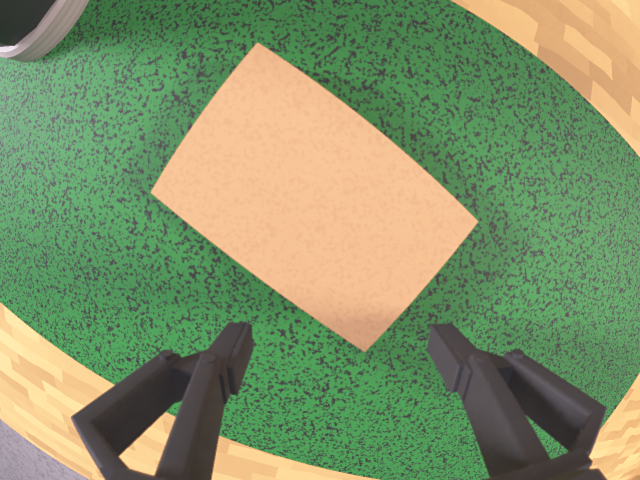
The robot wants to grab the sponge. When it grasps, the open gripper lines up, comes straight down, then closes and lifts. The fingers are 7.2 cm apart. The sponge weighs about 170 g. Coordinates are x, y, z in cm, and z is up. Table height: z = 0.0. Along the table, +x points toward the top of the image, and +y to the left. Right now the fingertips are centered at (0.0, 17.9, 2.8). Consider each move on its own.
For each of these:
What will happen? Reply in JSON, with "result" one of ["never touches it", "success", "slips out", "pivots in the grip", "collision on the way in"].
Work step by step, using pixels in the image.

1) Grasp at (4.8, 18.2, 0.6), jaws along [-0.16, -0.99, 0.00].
Open fingertips: (250, 199) and (414, 225)
Their height above the table: 0.6 cm
Way in: a finger hits the sponge at (429, 251).
Answer: {"result": "collision on the way in"}

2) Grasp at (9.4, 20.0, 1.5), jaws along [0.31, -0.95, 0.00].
Open fingertips: (205, 132) and (375, 75)
Their height above the table: 1.5 cm
Way in: a finger hits the sponge at (188, 132).
Answer: {"result": "collision on the way in"}
